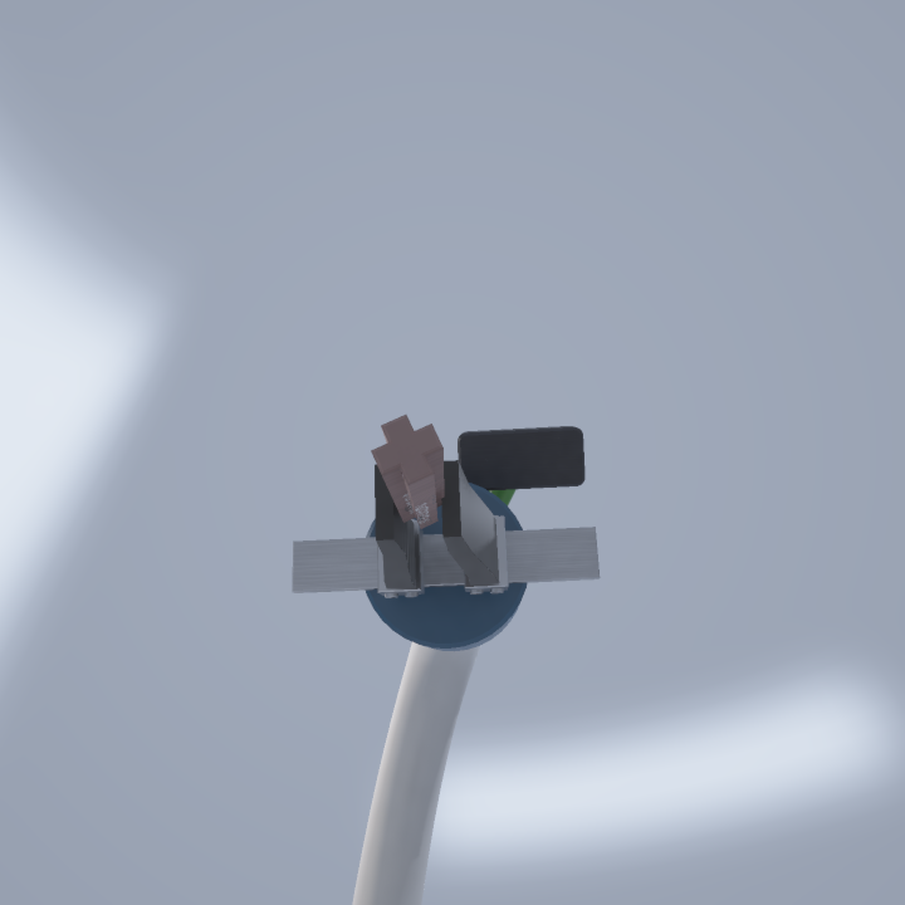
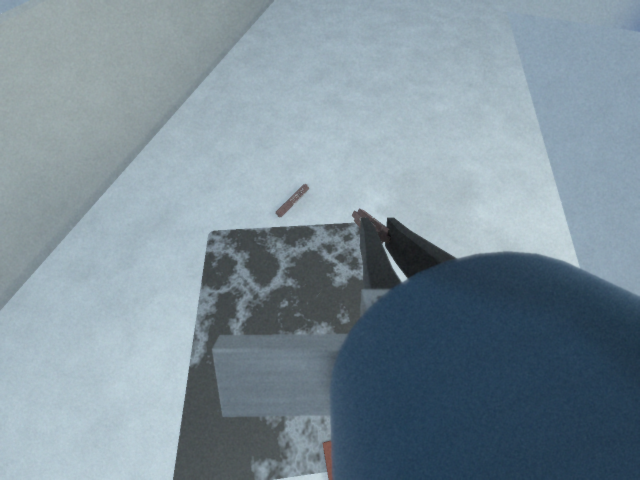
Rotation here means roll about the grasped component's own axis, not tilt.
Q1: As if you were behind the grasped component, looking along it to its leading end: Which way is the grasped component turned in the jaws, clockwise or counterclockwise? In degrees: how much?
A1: 22° clockwise
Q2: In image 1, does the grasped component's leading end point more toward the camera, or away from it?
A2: Toward
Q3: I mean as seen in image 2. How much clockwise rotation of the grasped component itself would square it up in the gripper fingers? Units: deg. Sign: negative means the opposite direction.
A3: -22
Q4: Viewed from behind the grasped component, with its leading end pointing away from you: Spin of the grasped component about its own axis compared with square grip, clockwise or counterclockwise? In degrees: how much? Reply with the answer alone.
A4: 22° clockwise
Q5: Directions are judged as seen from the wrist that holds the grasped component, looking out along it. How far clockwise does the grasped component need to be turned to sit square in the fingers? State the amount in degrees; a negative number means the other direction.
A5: -22
